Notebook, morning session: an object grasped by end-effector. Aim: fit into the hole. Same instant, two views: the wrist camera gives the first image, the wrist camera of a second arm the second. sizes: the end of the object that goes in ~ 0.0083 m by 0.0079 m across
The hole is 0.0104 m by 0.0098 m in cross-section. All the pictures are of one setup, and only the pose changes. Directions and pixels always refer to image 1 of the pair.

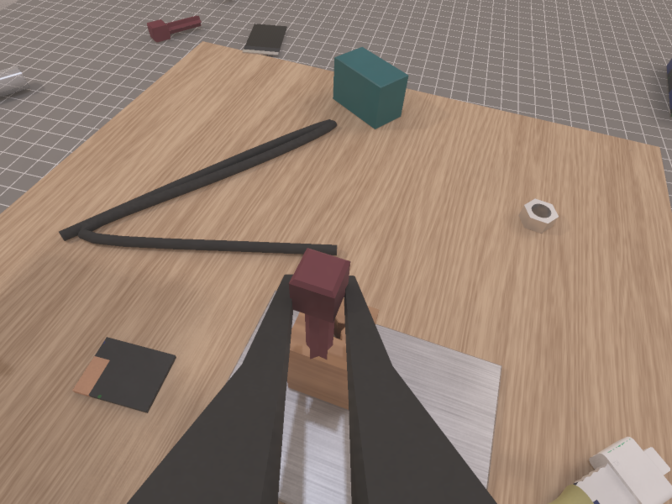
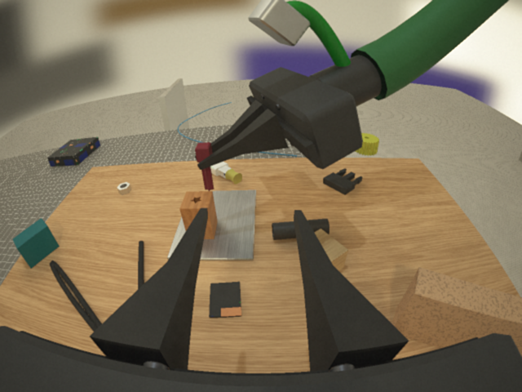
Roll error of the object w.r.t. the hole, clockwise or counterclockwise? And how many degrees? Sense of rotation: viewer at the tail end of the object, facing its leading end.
0°

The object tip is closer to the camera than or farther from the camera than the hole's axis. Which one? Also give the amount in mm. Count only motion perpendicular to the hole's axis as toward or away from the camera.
Closer, 13 mm
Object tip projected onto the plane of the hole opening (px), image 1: (318, 363)

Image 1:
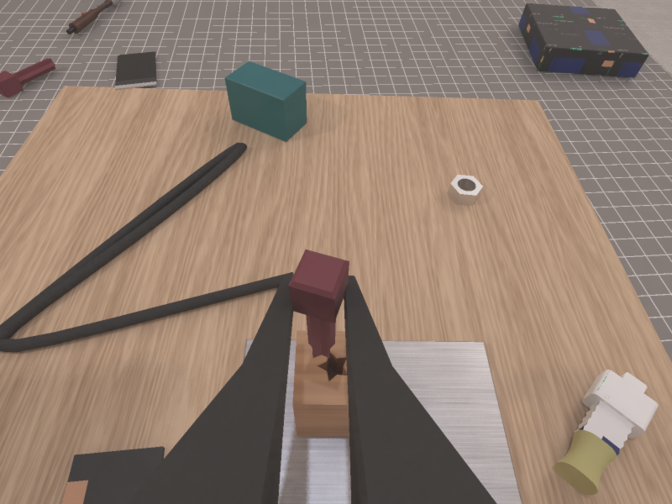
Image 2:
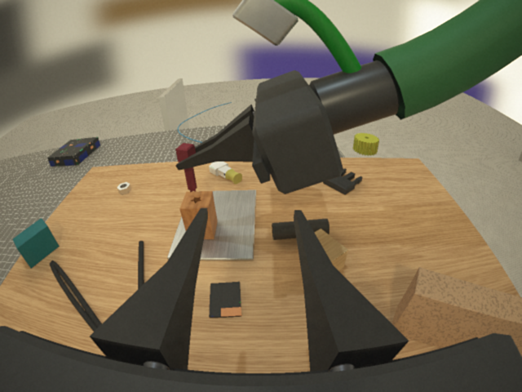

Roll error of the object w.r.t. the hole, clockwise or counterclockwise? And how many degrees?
Clockwise, 18°
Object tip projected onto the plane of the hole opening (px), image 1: (321, 365)

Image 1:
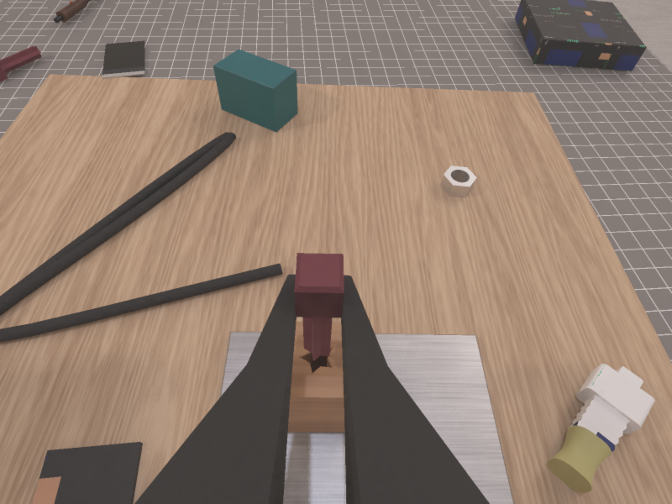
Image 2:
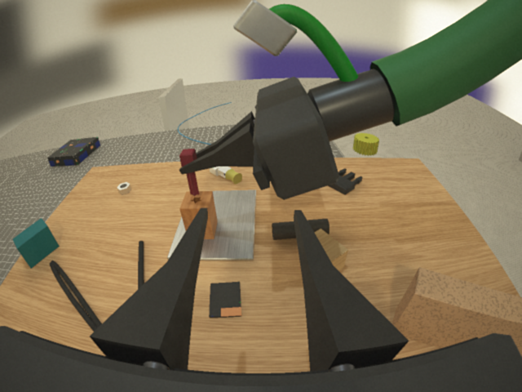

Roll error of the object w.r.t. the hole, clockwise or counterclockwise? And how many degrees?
0°

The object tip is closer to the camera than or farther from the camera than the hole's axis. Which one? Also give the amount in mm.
0 mm
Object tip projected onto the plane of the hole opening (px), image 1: (317, 357)

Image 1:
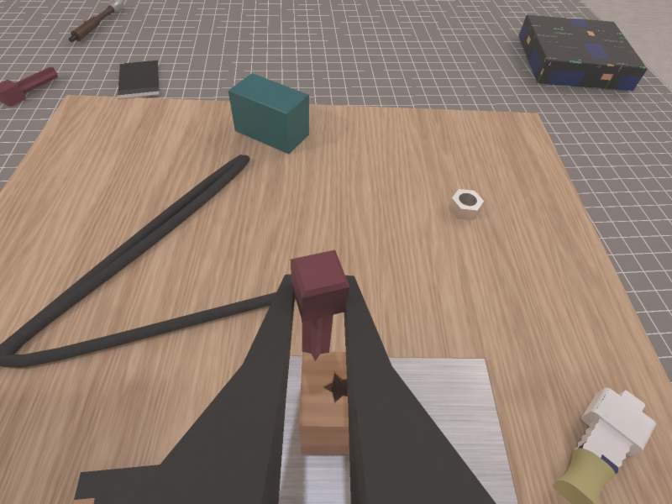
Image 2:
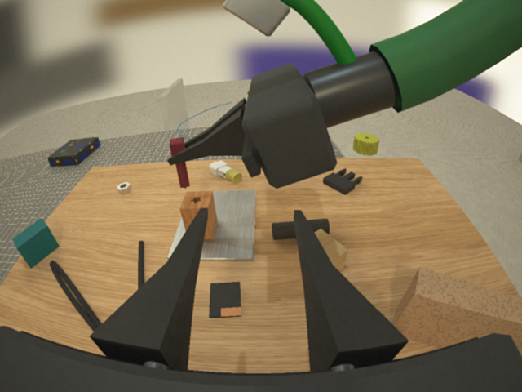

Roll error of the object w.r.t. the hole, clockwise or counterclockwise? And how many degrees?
Counterclockwise, 17°

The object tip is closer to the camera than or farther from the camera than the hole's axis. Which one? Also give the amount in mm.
Farther, 4 mm
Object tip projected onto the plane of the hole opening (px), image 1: (315, 373)

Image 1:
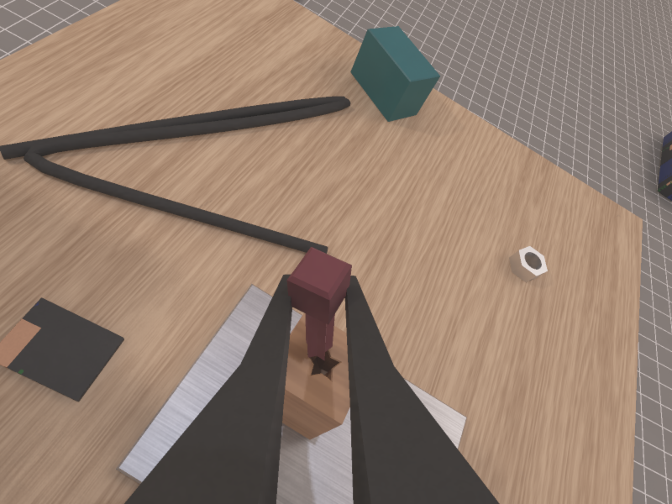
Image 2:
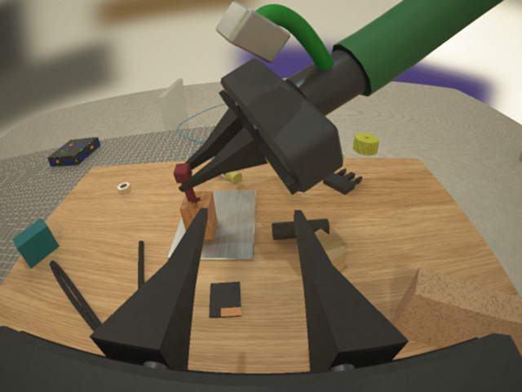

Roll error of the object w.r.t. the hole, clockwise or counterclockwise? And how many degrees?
Clockwise, 2°

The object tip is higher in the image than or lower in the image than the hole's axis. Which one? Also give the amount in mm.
Higher, 4 mm
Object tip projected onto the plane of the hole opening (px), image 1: (316, 350)
